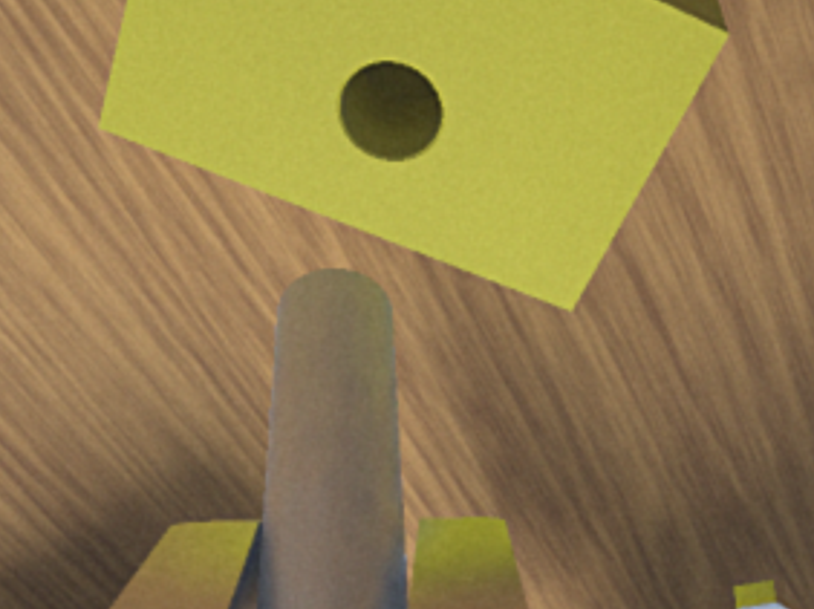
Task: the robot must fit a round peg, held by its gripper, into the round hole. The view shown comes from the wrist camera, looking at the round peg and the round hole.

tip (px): (335, 315)
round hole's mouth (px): (391, 111)
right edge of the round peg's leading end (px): (391, 325)
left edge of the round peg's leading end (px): (278, 304)
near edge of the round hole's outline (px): (403, 64)
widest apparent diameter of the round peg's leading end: 115 px
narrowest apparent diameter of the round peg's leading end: 91 px
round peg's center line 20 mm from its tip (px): (334, 467)
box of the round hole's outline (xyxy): [339, 62, 442, 158]
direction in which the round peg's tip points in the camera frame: [-0.12, -0.66, 0.74]
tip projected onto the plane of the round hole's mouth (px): (390, 105)
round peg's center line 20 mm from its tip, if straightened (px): (297, 459)

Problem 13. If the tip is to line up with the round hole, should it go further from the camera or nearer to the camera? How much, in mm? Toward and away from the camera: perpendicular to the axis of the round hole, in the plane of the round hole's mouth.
1 mm further

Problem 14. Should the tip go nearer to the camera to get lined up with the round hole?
no

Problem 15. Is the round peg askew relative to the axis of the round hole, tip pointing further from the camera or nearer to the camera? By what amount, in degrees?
0°

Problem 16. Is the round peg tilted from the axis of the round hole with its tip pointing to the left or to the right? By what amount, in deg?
8° left
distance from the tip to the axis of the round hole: 1 mm
